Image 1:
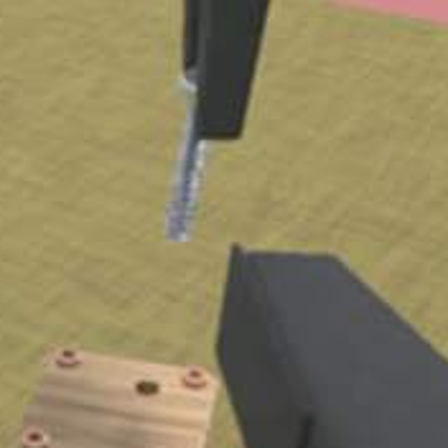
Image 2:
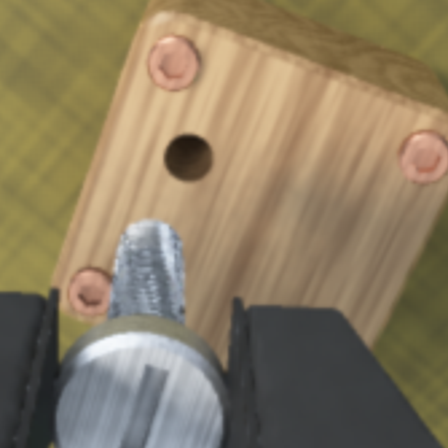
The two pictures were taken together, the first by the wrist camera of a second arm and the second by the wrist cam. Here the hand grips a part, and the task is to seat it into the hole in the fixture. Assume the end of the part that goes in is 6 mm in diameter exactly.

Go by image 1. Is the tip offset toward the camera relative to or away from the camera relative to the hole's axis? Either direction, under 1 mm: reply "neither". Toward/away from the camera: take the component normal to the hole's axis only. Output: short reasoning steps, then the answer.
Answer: Image 1: tip at (175, 235), hole at (147, 387)
Image 2: tip at (150, 249), hole at (188, 158)
Let g be the gap along the axis, d the offset away from image 1's camera, and s the offset to the right in image 1
s ≈ 4.0 mm
In image 1 it looks 34.5 mm out along the axis: 0.78 g + 0.62 d - 0.01 s = 34.5
In image 2 it looks -2.1 mm across the axis (right is positive): -1.0 d + 0.07 s = -2.1
Solving: g = 42.4 mm, d = 2.4 mm
Final answer: Away

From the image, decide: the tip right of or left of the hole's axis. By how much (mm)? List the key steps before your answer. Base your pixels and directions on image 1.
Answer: Tip at (175, 235), hole at (147, 387)
Gap along the axis ≈ 42.2 mm
Pushed straight in, it lands at (164, 383)
Its miss has a component of 16.6 px right
Scale that way ≈ 4.16 px/mm
Offset = 16.6 / 4.16 = 4.0 mm
Final answer: Right, 4.0 mm

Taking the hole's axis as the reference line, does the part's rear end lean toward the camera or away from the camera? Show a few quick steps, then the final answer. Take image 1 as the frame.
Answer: If it were straight, the part would be seen about 59° from end-on
It's seen about 57° from end-on
Its rear end leans 59 - 57 = 2° toward the camera, so its tip points away from the camera
Final answer: Toward

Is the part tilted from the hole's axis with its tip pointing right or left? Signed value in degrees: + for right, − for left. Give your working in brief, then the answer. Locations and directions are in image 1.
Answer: Tip at (175, 235)
20 mm back along its center line: (192, 157)
If it were straight, that would be at (182, 154)
The difference has a component of 10.1 px right
At about 4.76 px/mm, that's 10.1 / 4.76 = 2.1 mm
Its rear end leans asin(2.1 / 20) = 6° that way, so its tip points left
Final answer: -6
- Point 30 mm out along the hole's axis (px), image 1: (154, 285)
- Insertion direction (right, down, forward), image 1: [0.03, 0.83, 0.56]
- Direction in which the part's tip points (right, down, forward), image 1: [-0.07, 0.79, 0.60]
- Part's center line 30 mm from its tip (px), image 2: (142, 372)
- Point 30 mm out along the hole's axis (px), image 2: (174, 246)
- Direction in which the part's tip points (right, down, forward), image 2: [0.02, -0.36, 0.93]
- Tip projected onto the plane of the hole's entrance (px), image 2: (177, 123)

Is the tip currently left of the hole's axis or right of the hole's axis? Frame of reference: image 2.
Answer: Left

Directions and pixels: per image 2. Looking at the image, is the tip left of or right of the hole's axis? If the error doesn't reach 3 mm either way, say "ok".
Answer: ok

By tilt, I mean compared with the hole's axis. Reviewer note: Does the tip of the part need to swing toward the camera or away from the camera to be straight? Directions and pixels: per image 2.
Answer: The tip needs to swing 6° toward the camera.
